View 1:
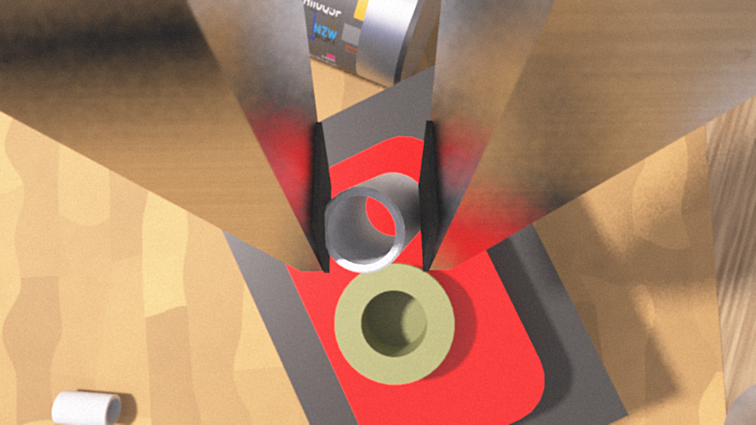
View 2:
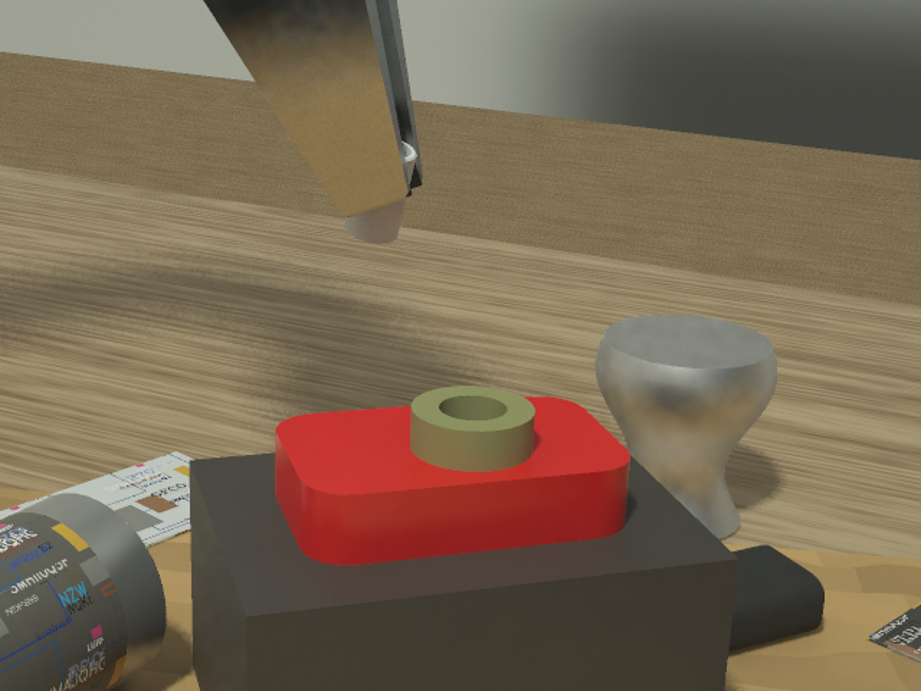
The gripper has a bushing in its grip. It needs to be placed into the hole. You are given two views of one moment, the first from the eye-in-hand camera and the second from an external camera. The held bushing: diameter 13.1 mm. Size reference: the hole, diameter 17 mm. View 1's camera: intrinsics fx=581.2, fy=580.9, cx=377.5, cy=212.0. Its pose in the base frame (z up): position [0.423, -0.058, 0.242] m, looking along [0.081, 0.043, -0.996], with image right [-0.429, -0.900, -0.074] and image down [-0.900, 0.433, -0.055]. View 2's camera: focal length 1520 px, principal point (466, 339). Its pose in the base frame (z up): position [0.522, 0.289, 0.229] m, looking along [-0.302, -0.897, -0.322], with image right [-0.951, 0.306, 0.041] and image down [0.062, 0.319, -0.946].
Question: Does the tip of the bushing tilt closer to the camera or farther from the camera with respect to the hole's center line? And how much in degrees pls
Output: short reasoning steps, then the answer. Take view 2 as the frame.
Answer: Tip at (371, 230)
10 mm back along its center line: (379, 193)
If it were straight, that would be at (371, 190)
The difference has a component of 2.0 px closer to the camera
At about 0.98 px/mm, that's 2.0 / 0.98 = 2.0 mm
Its tail end leans asin(2.0 / 10) = 12° that way, so its tip points farther from the camera
=> Farther, 12°
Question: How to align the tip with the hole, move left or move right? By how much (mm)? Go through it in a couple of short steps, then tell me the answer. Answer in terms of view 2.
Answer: Tip at (371, 230), hole at (473, 407)
Gap along the axis ≈ 42.8 mm
Pushed straight in, it lands at (367, 395)
Its miss has a component of 105.9 px left
Scale that way ≈ 4.01 px/mm
Offset = 105.9 / 4.01 = 26.4 mm
=> Right, 26.4 mm
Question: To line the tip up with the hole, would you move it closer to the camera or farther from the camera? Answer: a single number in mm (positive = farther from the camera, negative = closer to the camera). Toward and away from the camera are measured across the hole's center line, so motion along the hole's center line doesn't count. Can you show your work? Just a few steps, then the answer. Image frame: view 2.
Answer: Tip at (371, 230), hole at (473, 407)
Gap along the axis ≈ 42.8 mm
Pushed straight in, it lands at (367, 395)
Its miss has a component of 8.6 px farther from the camera
Scale that way ≈ 1.45 px/mm
Offset = 8.6 / 1.45 = 5.9 mm
=> -5.9
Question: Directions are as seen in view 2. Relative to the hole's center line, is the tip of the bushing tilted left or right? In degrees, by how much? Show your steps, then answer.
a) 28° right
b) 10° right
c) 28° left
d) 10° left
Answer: Tip at (371, 230)
10 mm back along its center line: (379, 193)
If it were straight, that would be at (371, 190)
The difference has a component of 7.7 px right
At about 4.19 px/mm, that's 7.7 / 4.19 = 1.8 mm
Its tail end leans asin(1.8 / 10) = 10° that way, so its tip points left
=> d
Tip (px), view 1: (393, 208)
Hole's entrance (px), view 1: (393, 323)
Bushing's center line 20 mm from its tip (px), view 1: (365, 228)
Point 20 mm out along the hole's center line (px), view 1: (389, 335)
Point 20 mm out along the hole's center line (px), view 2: (476, 331)
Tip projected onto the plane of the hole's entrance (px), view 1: (401, 218)
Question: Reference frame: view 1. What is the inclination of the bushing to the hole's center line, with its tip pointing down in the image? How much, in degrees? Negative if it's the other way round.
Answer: -12
